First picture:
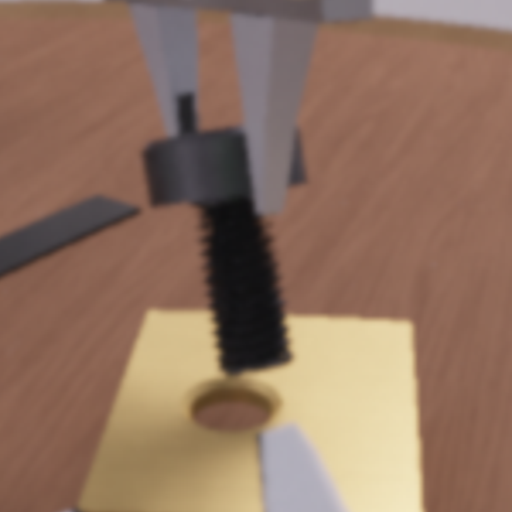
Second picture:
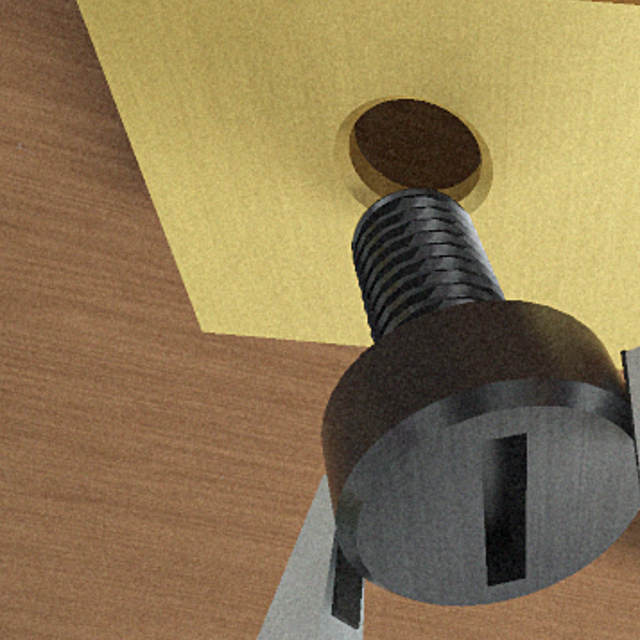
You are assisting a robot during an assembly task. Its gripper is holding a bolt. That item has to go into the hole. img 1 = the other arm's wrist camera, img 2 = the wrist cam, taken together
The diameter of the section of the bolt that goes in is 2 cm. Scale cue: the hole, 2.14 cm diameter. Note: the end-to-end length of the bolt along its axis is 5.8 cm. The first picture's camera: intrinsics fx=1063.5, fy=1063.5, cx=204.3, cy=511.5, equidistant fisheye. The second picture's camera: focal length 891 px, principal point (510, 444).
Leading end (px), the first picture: (256, 366)
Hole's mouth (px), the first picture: (231, 402)
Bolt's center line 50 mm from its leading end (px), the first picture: (223, 162)
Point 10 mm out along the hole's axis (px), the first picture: (230, 368)
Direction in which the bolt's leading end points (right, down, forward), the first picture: [0.16, 0.94, 0.31]
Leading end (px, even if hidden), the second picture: (412, 241)
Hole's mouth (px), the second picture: (413, 166)
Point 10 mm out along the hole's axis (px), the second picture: (404, 209)
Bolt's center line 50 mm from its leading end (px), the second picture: (489, 469)
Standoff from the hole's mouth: 10.4 mm
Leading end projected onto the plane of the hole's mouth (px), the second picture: (421, 197)
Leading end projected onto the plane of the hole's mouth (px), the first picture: (256, 401)
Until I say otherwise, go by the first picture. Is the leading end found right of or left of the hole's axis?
Right
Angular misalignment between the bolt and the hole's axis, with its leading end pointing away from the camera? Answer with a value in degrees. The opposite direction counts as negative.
-21
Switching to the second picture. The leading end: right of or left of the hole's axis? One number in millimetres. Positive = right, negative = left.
2.3
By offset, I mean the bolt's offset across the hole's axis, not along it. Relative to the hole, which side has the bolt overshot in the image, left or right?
Right
